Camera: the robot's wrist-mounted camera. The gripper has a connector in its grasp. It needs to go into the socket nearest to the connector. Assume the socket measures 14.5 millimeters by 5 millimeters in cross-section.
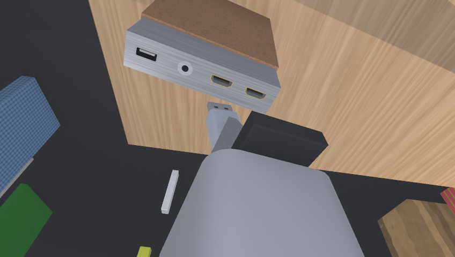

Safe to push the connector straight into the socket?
Not yet. Swing the connector's rear end 16.1° left and 6.0° towards the camera, pivoting on its tip. Then guide it straight in.
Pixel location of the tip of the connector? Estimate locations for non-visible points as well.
[218, 106]
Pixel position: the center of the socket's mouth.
[221, 81]
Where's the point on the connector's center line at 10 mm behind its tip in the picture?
[221, 117]
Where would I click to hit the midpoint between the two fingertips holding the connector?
[225, 130]
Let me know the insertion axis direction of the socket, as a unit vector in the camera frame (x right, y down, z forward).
[0.04, -0.63, 0.78]
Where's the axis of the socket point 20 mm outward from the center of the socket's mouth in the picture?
[219, 97]
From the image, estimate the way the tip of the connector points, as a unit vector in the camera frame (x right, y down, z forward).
[-0.22, -0.71, 0.66]
